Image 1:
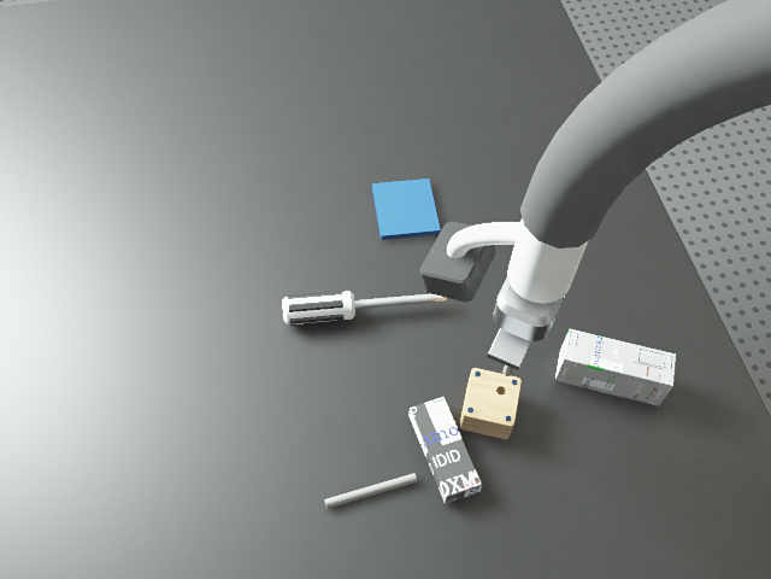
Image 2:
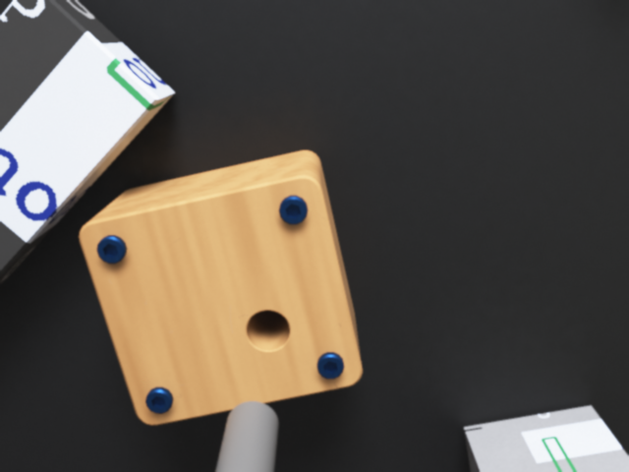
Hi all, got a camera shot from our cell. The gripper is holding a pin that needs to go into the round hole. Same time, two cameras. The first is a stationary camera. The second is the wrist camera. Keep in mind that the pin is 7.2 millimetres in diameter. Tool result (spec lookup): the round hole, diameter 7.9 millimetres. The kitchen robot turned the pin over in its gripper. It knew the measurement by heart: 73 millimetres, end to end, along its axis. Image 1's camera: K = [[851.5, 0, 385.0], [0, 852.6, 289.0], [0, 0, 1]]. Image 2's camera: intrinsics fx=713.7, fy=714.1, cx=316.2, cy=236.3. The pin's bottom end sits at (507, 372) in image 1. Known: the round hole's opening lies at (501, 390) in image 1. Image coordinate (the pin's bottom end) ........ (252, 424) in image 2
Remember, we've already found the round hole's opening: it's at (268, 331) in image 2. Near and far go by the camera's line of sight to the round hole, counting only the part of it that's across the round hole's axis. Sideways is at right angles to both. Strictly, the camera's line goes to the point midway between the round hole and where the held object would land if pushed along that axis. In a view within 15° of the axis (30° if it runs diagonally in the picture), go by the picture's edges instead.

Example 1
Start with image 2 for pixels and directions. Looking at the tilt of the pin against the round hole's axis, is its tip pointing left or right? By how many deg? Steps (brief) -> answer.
Tip at (252, 424)
10 mm back along its center line: (246, 466)
If it were straight, that would be at (246, 466)
The difference has a component of 0.0 px left
At about 7.97 px/mm, that's 0.0 / 7.97 = 0.0 mm
Its tail end leans asin(0.0 / 10) = 0° that way
Answer: 0°
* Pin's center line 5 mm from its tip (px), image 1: (508, 369)
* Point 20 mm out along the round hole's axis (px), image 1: (505, 379)
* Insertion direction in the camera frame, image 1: [-0.03, 0.54, 0.84]
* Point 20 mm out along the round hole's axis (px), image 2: (259, 382)
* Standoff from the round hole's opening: 32.2 mm
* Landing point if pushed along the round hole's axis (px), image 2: (268, 331)
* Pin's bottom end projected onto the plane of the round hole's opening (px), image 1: (501, 390)
